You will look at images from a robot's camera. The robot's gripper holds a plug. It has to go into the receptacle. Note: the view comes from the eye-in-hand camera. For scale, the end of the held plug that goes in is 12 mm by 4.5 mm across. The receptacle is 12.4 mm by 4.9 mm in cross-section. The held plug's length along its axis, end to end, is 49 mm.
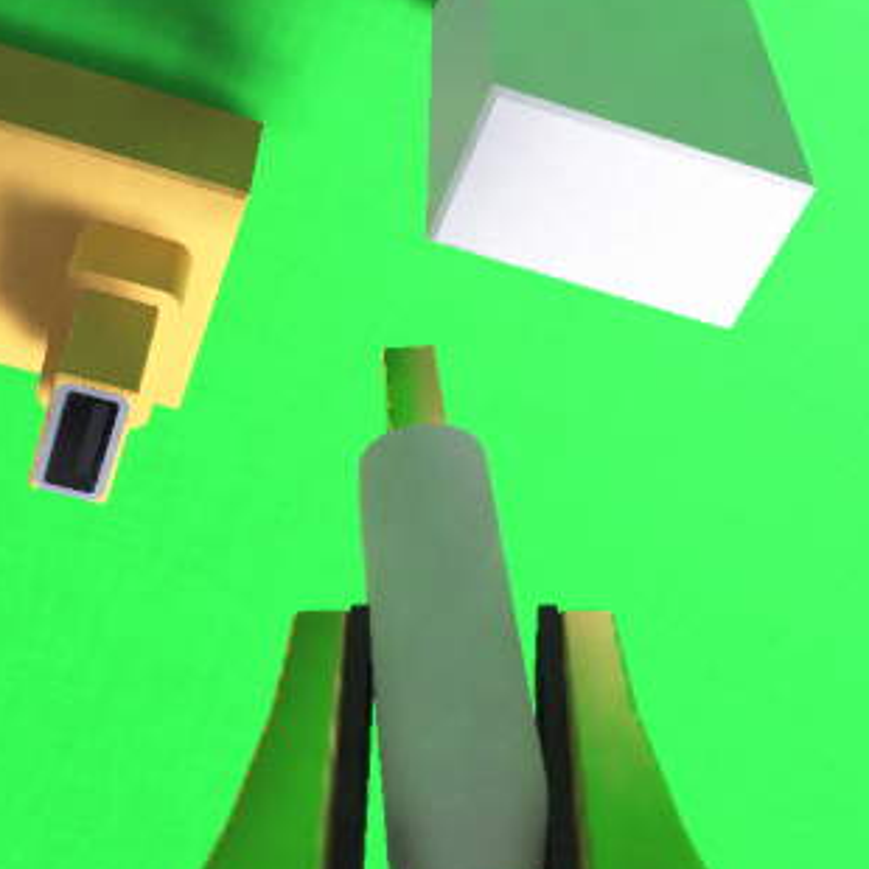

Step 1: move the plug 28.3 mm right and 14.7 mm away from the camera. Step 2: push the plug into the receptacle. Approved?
Not yet. That move goes the wrong way. Tilt the plug's tail end 6 deg left, pivoting on its tip. Twist it 20 deg clockwise, as seen from its tail end. Shift the plug 28.3 mm left and 14.7 mm away from the camera. Then guide it straight in.

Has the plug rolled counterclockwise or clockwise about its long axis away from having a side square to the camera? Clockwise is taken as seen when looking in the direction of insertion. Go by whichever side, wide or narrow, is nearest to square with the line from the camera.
Clockwise
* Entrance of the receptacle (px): [80, 443]
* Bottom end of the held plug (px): [409, 397]
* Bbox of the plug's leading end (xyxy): [382, 342, 435, 449]
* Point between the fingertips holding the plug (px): [454, 640]
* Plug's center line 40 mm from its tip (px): [462, 799]
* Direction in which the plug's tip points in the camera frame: [-0.11, -0.60, 0.79]
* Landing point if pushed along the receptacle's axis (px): [410, 374]
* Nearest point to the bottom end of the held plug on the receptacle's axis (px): [73, 467]
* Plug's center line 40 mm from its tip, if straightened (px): [395, 801]
